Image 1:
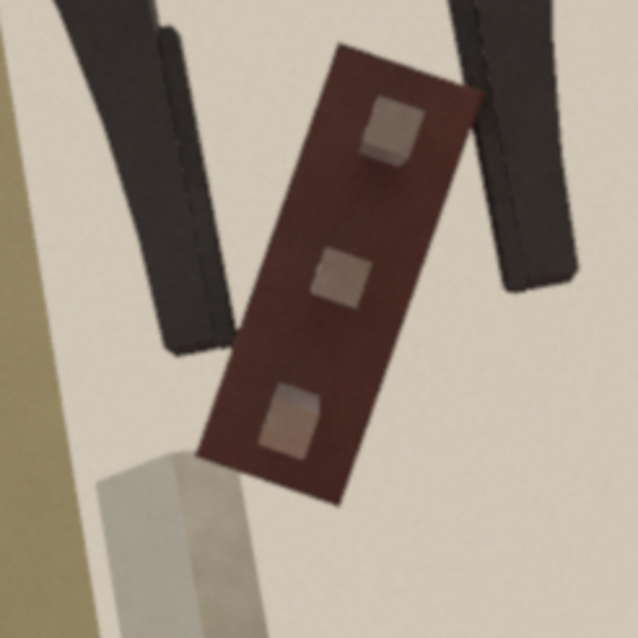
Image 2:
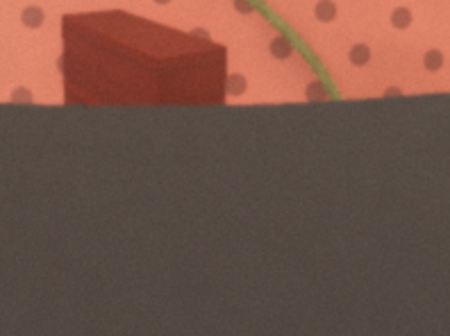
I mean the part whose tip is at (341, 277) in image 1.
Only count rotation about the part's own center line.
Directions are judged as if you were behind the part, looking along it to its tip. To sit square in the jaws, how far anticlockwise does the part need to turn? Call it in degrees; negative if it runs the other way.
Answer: -30
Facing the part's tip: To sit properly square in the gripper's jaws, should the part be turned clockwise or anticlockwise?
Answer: anticlockwise
